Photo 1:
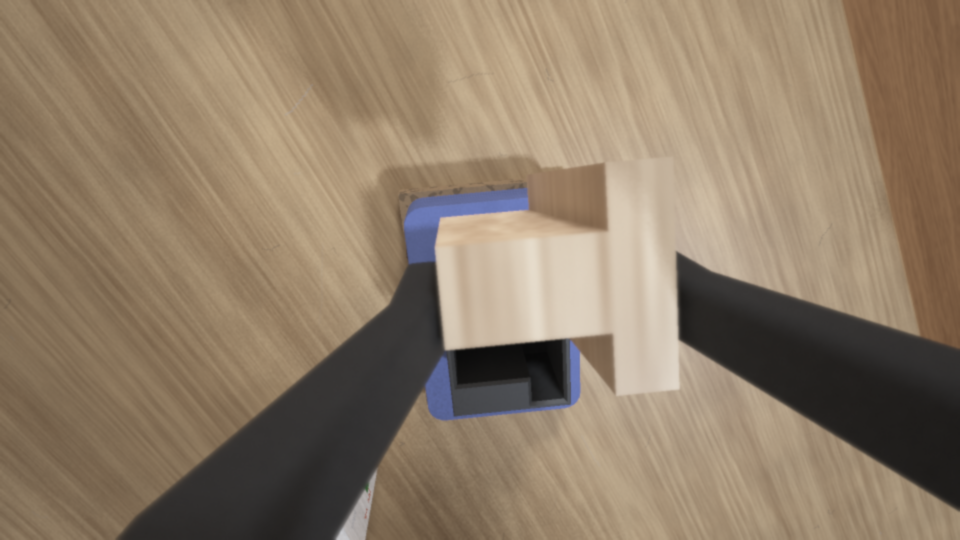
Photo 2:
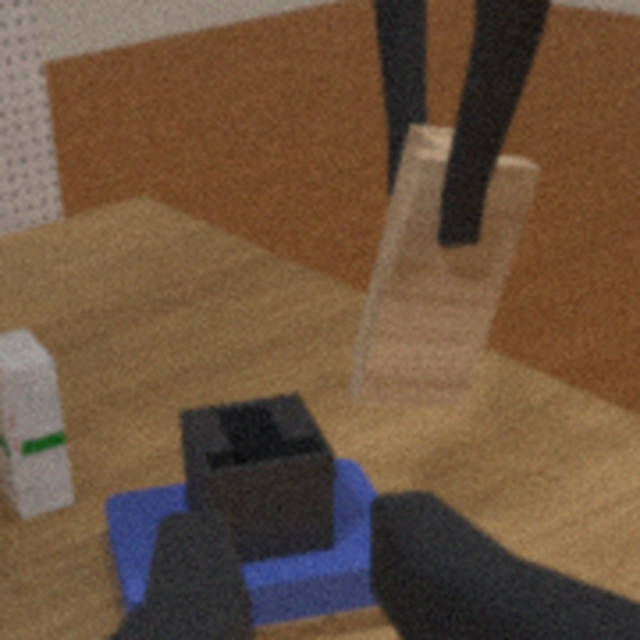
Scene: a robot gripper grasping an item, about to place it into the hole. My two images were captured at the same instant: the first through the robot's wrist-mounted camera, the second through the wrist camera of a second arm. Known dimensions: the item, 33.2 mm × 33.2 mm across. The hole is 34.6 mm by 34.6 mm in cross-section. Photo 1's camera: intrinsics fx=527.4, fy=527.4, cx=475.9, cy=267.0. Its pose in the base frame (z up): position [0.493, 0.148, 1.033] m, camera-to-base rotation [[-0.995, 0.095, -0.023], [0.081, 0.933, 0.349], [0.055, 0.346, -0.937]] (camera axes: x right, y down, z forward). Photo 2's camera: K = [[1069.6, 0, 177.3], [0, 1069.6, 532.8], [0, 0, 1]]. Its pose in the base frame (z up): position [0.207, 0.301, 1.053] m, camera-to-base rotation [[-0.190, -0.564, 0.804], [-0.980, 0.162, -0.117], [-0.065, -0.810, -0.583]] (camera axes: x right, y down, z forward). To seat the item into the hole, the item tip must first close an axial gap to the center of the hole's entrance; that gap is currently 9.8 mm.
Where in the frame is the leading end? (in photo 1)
(504,239)
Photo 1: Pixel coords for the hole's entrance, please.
(509,359)
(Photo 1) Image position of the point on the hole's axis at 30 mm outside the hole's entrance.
(522,417)
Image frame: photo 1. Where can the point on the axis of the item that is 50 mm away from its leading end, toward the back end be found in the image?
(534,266)
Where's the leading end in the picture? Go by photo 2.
(391,381)
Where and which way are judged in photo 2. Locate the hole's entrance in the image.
(254,430)
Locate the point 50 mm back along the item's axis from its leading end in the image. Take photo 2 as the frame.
(436,220)
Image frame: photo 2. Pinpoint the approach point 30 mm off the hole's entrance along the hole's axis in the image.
(251,340)
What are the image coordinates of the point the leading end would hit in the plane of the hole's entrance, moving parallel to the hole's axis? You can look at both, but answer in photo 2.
(389,409)
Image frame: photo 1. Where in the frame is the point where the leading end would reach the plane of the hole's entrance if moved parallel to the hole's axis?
(500,229)
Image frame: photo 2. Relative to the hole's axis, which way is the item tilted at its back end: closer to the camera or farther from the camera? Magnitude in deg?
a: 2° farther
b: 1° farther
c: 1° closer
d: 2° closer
a
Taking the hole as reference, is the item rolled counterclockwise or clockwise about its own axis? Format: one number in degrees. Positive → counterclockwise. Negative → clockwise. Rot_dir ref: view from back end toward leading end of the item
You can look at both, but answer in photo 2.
0
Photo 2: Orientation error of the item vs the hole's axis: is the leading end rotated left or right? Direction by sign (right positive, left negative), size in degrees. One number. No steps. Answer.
-11
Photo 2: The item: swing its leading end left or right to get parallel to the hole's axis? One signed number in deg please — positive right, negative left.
11
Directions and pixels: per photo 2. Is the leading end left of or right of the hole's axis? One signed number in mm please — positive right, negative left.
41.2
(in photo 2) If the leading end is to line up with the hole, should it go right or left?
Left
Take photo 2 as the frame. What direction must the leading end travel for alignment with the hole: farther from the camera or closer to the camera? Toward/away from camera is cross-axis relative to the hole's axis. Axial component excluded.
Closer
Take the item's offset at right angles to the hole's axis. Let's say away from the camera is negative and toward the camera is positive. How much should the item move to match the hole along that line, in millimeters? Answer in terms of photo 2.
+13.0 mm
